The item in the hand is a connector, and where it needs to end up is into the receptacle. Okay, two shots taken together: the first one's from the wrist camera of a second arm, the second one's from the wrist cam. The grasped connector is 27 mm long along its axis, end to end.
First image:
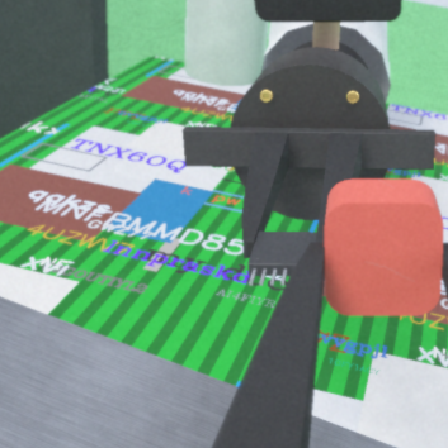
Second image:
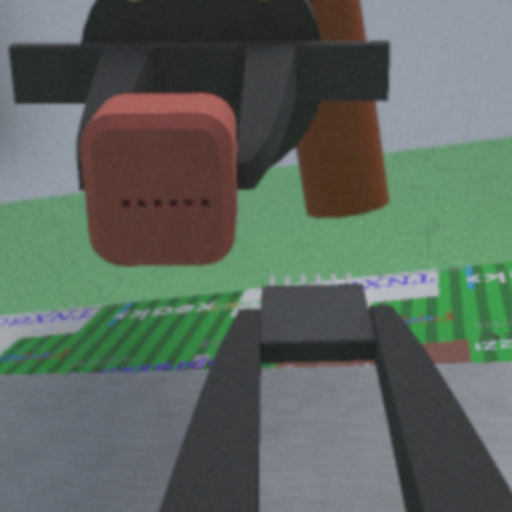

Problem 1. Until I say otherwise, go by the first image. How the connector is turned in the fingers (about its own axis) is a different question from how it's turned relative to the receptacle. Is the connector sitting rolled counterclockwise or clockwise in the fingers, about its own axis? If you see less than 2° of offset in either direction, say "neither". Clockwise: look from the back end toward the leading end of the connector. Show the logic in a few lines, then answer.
Across its leading end, its midline runs from (249, 283) to (305, 284)
Square in the fingers, that would run from (249, 283) to (305, 284)
So it's rolled about 0°
=> neither
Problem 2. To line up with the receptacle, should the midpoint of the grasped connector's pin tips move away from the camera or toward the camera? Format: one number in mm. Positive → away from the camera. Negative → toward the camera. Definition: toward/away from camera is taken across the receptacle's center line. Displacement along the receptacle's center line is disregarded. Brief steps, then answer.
The first image: leading end at (277, 284), receptacle at (376, 234)
The second image: leading end at (310, 276), receptacle at (165, 203)
Let g be the gap along the axis, d the offset away from the first image's camera, and s the offset to the right in the first image
s ≈ -22.0 mm
In the first image it looks -10.3 mm out along the axis: 0.42 g - 0.89 d - 0.16 s = -10.3
In the second image it looks 4.2 mm out along the axis: 0.34 g + 0.85 d + 0.41 s = 4.2
Solving: g = 0.0 mm, d = 15.5 mm
=> -15.5
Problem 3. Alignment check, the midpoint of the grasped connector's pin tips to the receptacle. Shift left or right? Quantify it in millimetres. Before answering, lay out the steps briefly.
Leading end at (277, 284), receptacle at (376, 234)
Gap along the axis ≈ 0.2 mm
Pushed straight in, it lands at (277, 284)
Its miss has a component of 93.3 px left
Scale that way ≈ 4.25 px/mm
Offset = 93.3 / 4.25 = 22.0 mm
=> Right, 22.0 mm
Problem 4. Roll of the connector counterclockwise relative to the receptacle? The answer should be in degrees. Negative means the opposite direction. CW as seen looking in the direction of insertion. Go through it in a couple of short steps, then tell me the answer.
Across its leading end, its midline runs from (249, 283) to (305, 284)
Matched to the receptacle, that would run from (249, 284) to (305, 284)
So it's rolled about 1° counterclockwise
=> 1
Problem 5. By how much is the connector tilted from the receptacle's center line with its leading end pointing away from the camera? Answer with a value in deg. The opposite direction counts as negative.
0
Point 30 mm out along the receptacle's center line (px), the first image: (373, 189)
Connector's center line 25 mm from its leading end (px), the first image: (287, 239)
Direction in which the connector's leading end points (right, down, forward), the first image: [0.00, 0.34, -0.94]
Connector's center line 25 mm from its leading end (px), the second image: (317, 346)
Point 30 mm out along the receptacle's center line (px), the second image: (141, 278)
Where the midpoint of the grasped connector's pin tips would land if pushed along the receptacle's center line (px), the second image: (310, 276)
